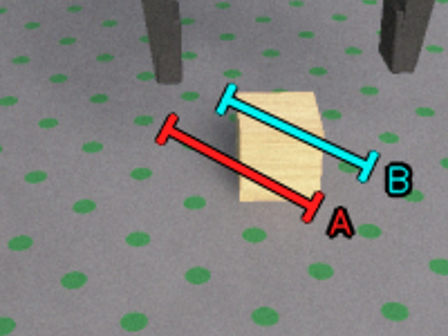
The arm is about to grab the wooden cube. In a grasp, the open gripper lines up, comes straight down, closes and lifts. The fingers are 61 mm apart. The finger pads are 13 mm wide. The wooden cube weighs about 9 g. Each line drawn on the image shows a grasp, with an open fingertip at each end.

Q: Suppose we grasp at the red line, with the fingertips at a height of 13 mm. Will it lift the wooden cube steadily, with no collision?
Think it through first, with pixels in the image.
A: Open fingertips: (167, 129) and (313, 207)
Way in: clear.
The fingers overlap it by 12 mm from their tips.
They meet a corner or a slope.
That's too steep for friction to hold.
Answer: No.
